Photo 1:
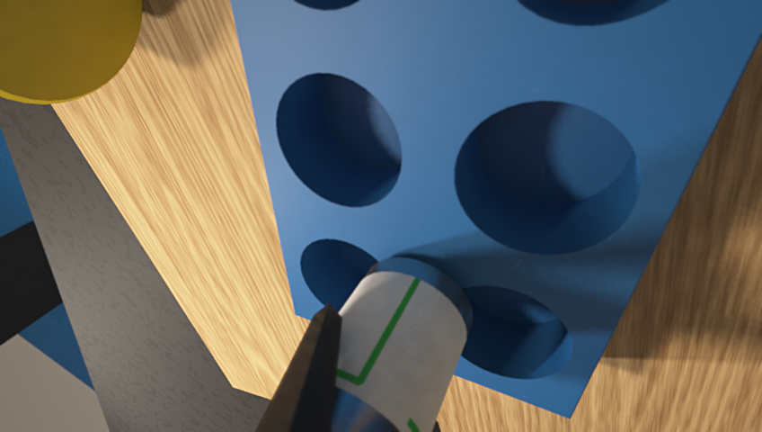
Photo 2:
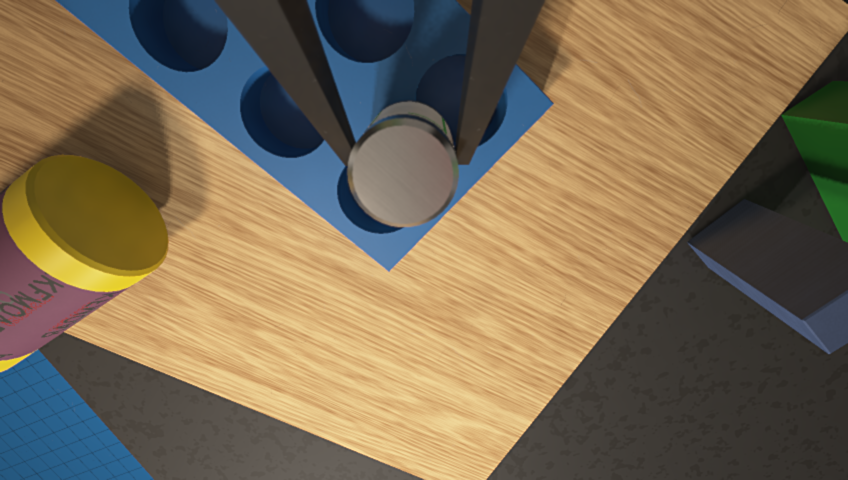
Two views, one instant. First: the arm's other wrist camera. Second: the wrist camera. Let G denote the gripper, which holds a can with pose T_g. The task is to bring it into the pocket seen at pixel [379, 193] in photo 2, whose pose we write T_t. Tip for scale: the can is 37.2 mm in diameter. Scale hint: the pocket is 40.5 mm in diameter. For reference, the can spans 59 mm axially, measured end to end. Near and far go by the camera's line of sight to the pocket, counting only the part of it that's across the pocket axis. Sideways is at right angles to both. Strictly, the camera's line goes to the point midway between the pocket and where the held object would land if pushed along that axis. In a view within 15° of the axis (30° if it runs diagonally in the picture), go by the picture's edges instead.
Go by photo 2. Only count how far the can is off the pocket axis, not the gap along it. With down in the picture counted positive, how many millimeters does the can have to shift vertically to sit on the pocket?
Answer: 24 mm
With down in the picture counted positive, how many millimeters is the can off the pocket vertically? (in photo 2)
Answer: -24 mm
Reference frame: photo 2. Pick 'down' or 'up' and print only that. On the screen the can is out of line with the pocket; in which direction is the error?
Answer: up
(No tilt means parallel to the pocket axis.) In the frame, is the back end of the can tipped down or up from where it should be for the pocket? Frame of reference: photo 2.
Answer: down
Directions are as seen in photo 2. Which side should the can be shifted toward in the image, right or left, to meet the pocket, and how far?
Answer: Left, 14 mm
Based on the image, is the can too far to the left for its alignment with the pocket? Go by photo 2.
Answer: No
